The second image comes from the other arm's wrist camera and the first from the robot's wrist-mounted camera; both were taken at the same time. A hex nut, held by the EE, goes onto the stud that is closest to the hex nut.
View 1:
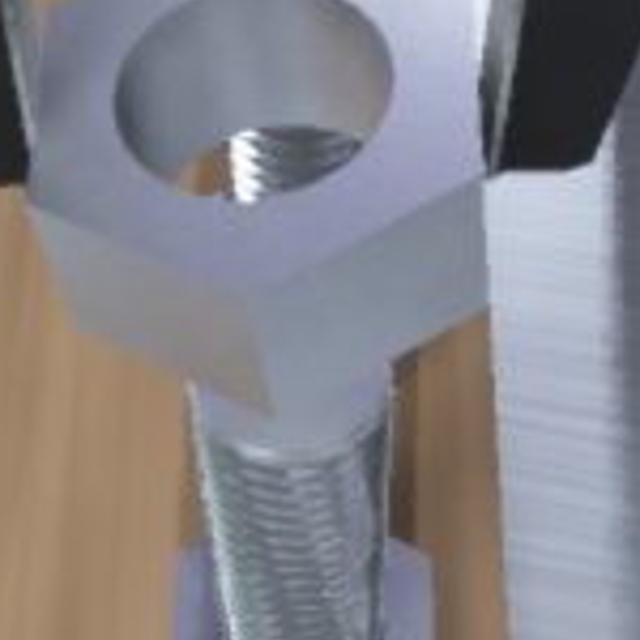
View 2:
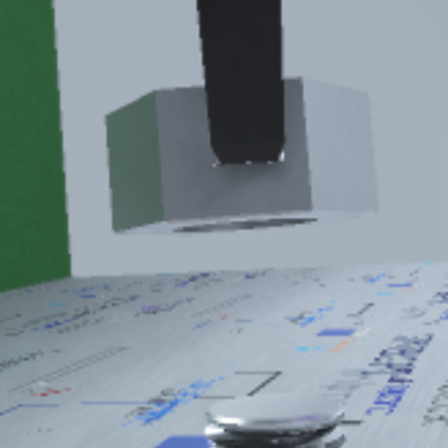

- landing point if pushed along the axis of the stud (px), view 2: (256, 406)
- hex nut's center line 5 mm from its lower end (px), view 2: (241, 180)
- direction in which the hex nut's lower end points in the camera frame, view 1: [0.16, 0.51, 0.85]
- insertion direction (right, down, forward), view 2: [0.06, 1.00, 0.02]
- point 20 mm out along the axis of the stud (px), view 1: (281, 203)
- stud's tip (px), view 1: (289, 367)
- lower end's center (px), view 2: (244, 225)
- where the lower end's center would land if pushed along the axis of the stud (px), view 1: (289, 389)
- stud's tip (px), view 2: (273, 405)
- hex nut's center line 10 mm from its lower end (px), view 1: (260, 125)
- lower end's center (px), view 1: (281, 224)
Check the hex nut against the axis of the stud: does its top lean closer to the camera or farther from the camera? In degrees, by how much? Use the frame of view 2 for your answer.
farther, 5°
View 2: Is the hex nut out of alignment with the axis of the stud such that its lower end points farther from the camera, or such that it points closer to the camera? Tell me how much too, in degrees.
closer, 5°
